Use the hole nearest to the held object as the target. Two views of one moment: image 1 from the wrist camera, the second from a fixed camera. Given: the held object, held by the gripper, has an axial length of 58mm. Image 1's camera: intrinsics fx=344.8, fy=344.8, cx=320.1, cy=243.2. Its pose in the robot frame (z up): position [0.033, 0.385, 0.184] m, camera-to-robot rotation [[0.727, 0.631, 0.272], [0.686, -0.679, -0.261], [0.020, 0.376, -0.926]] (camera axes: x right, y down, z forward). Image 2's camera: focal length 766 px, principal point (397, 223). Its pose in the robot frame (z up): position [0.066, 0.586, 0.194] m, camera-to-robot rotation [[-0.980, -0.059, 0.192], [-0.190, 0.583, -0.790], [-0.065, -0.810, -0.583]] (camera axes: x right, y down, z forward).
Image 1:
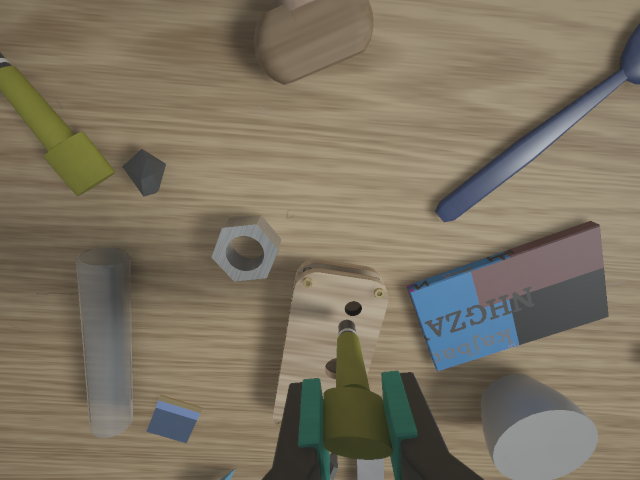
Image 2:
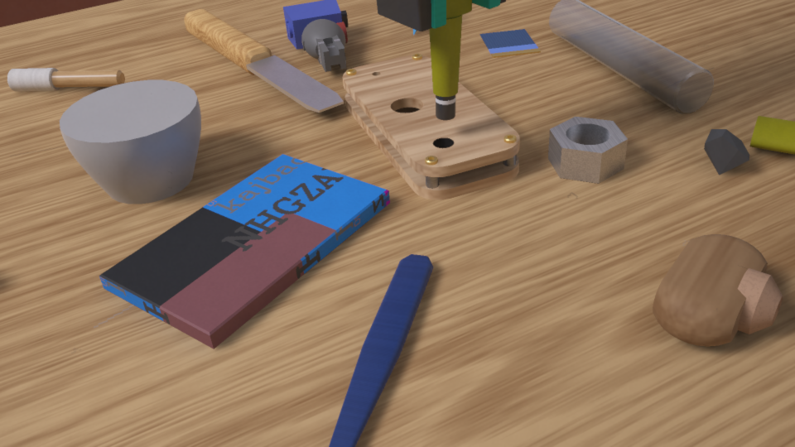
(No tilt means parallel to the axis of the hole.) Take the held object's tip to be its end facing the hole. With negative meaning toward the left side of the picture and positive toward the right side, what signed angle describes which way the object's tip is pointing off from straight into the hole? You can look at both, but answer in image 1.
+1.9°
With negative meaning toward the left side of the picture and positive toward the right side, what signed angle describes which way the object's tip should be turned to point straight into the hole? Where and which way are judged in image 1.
-1.9°
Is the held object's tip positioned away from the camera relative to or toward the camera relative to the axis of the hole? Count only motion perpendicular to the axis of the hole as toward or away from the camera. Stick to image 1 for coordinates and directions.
Away
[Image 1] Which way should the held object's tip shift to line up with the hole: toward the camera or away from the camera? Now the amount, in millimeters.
Toward, 3 mm
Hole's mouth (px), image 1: (353, 308)
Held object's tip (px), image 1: (346, 326)
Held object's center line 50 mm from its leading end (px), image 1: (355, 423)
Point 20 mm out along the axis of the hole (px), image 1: (358, 335)
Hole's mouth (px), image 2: (443, 142)
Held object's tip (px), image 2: (445, 116)
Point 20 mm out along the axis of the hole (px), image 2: (441, 95)
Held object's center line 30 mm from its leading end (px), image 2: (445, 40)
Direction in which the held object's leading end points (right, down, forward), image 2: [0.04, 0.82, 0.57]
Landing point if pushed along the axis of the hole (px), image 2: (446, 136)
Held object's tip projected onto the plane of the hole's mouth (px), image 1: (344, 315)
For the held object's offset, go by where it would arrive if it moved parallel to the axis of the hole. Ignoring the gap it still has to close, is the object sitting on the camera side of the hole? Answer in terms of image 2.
No
